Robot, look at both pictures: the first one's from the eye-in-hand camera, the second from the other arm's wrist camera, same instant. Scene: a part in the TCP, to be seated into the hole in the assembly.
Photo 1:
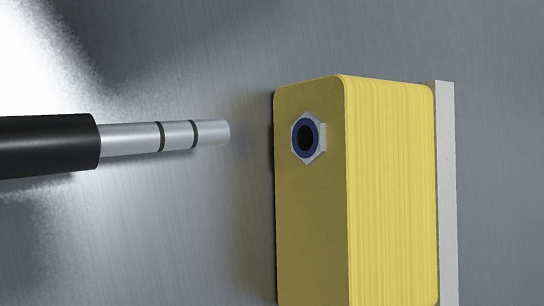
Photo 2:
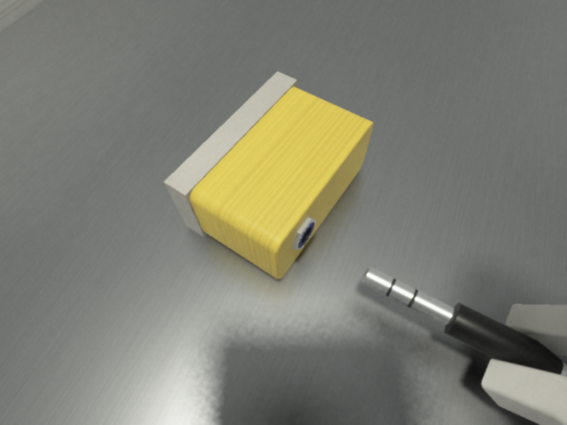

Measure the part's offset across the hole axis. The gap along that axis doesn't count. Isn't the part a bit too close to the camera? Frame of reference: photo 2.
Yes

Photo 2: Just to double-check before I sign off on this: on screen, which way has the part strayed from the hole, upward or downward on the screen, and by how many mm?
Downward, 1 mm

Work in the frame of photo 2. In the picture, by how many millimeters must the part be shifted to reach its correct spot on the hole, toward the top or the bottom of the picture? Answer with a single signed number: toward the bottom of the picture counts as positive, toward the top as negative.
-1 mm

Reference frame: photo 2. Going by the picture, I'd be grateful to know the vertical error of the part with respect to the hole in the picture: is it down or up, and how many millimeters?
Down, 1 mm

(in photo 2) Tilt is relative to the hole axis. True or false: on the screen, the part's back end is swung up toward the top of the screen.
True

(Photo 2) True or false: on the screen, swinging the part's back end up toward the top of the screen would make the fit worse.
True

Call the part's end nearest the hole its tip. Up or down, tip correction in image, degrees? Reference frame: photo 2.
Up 4°
